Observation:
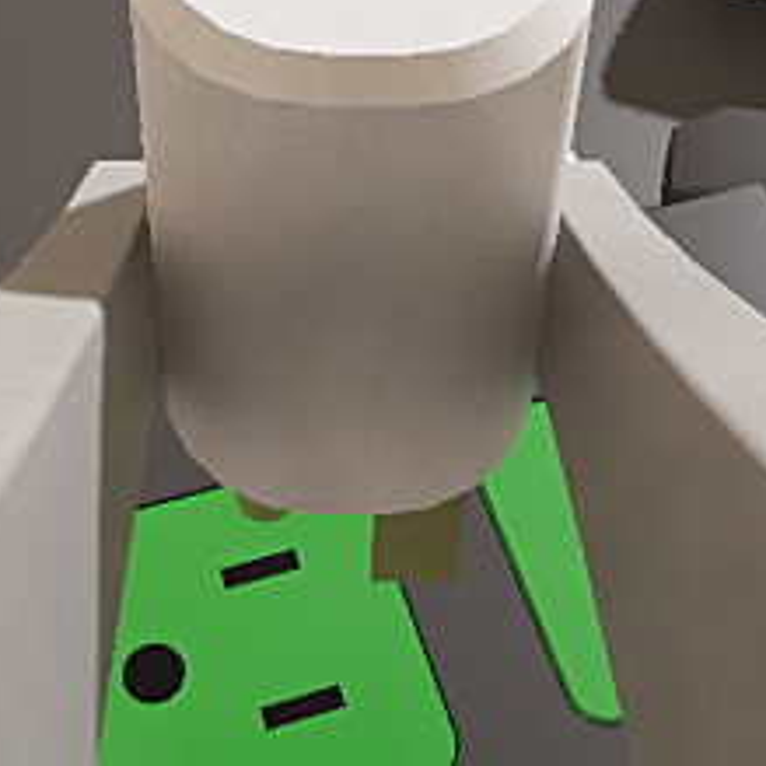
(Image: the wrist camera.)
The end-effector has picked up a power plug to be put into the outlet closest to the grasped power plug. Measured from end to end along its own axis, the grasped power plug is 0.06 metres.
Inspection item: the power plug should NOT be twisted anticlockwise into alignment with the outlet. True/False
False

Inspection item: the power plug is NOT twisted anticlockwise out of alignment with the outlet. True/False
True

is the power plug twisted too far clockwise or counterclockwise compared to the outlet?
clockwise

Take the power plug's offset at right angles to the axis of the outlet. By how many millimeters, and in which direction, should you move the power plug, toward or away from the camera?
2 mm toward the camera

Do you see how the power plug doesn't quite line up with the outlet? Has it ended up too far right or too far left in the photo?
It's ended up too far right.

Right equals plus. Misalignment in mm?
10 mm

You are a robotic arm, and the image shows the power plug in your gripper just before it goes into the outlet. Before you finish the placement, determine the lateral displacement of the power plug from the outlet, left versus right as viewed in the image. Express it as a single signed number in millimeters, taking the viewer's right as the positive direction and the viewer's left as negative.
+10 mm
